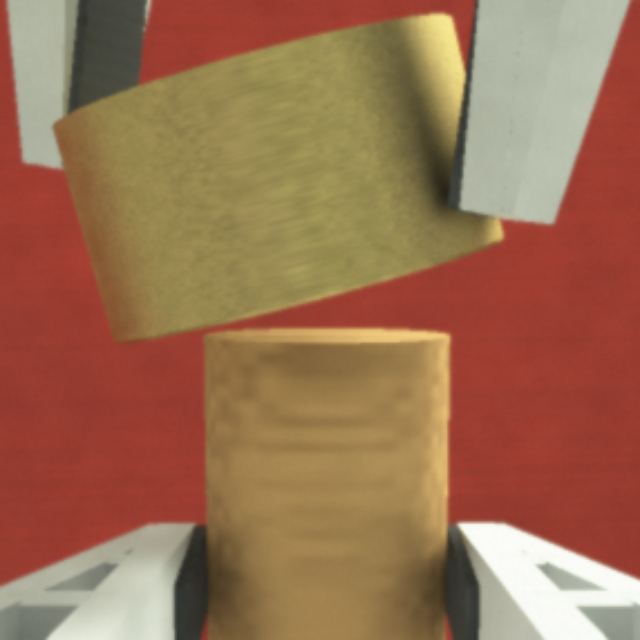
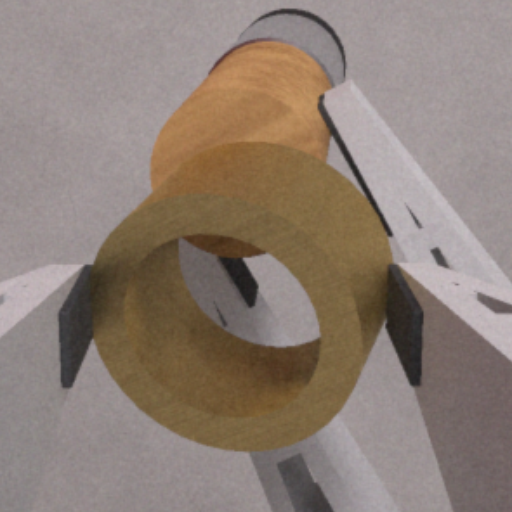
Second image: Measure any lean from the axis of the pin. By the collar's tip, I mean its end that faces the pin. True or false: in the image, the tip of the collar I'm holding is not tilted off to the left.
True
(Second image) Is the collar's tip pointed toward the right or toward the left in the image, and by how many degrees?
Toward the right, 9°
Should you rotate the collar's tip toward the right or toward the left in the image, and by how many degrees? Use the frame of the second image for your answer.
Toward the left, 9°
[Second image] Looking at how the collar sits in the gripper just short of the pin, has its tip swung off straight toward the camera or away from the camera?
Its tip has swung 12° toward the camera.
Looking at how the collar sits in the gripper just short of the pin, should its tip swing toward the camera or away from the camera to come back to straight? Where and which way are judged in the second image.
Its tip should swing 12° away from the camera.
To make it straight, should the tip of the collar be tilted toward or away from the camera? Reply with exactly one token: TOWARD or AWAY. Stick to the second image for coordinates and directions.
AWAY
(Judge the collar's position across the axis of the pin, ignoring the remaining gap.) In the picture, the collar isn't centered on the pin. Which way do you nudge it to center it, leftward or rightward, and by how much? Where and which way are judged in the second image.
Leftward, 8 mm
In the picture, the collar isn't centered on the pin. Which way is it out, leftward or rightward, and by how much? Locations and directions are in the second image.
Rightward, 8 mm
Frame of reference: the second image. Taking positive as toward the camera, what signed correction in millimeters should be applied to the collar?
+9 mm
